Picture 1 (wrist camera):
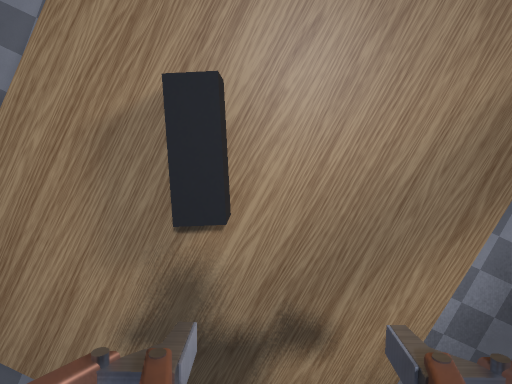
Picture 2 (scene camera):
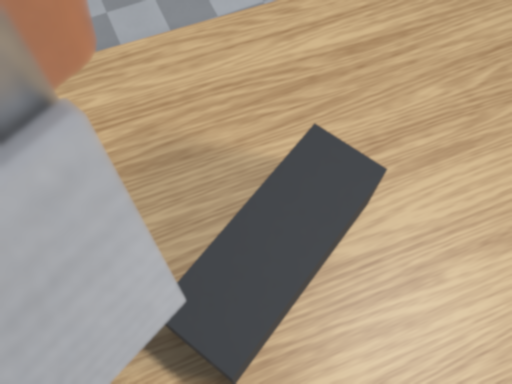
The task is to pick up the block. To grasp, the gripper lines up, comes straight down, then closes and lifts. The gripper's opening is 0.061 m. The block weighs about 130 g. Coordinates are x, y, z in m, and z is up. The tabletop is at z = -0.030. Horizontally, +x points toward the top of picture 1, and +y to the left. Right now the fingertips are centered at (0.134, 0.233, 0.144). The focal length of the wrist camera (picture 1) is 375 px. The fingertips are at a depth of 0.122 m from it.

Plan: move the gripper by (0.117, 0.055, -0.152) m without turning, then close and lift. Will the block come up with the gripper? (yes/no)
no
